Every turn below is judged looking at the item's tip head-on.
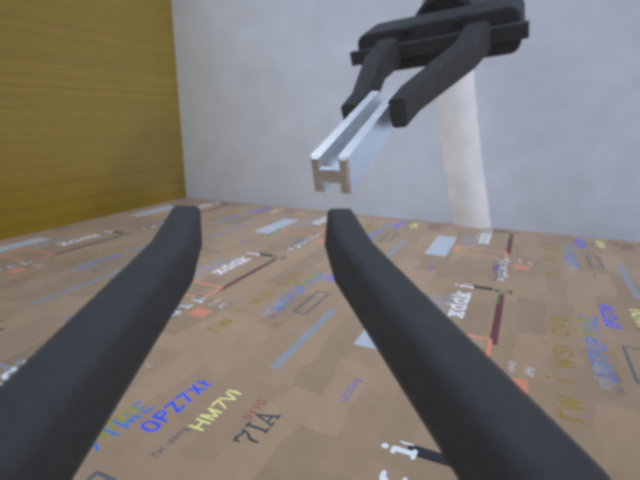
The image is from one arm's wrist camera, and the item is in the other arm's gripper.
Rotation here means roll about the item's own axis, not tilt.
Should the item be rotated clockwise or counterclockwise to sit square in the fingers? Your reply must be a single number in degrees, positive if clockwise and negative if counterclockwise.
-7

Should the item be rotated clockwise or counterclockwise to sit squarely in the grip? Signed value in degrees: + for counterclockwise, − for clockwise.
7
